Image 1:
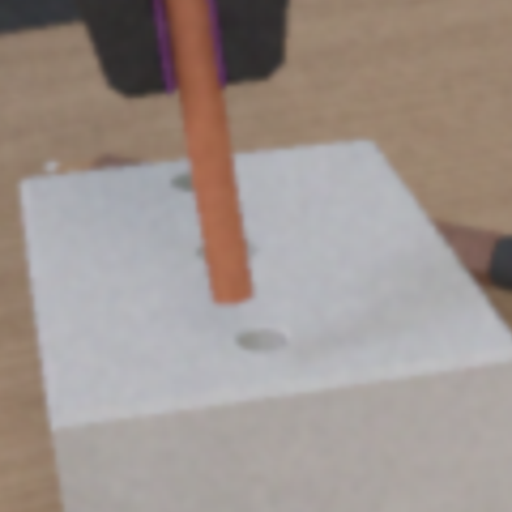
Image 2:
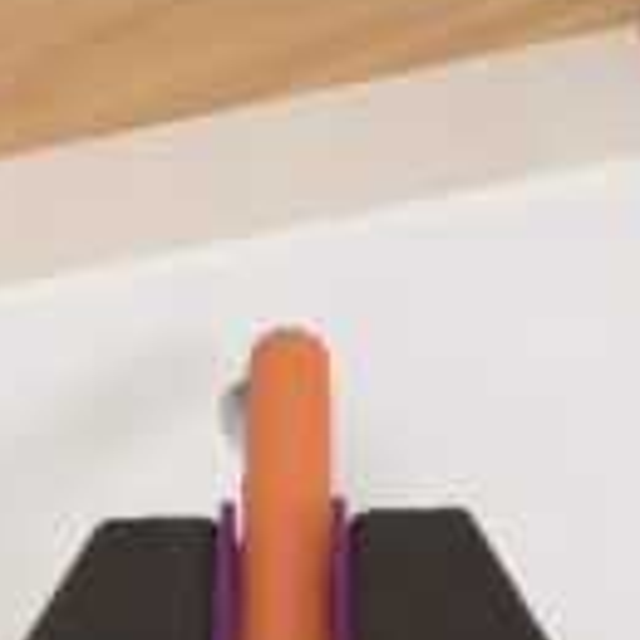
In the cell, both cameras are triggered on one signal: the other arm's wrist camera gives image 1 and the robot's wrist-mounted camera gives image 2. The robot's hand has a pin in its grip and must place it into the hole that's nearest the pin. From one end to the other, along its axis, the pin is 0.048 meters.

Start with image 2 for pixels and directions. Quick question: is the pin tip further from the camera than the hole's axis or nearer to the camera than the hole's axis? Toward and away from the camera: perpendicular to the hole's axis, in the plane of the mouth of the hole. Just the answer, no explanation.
nearer
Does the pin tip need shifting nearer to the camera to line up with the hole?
no
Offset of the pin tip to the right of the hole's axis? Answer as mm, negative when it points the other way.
+0.2
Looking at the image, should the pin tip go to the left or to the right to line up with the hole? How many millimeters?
left, 0.2 mm
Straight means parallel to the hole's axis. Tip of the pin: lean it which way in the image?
Right
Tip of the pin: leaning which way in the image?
Left
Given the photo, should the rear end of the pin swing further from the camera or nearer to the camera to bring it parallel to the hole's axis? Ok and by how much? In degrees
nearer, 4 degrees
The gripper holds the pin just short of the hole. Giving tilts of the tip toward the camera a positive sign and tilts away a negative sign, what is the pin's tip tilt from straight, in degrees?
+4°
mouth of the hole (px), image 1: [262, 337]
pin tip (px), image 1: [233, 297]
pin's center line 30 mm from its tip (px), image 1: [192, 31]
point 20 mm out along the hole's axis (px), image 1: [254, 180]
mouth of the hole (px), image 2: [266, 422]
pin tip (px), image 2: [289, 364]
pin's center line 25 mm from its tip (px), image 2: [286, 573]
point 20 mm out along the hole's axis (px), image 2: [222, 545]
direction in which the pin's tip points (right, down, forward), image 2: [-0.01, -0.46, 0.89]
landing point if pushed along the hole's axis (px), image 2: [305, 316]
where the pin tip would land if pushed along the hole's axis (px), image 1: [238, 367]
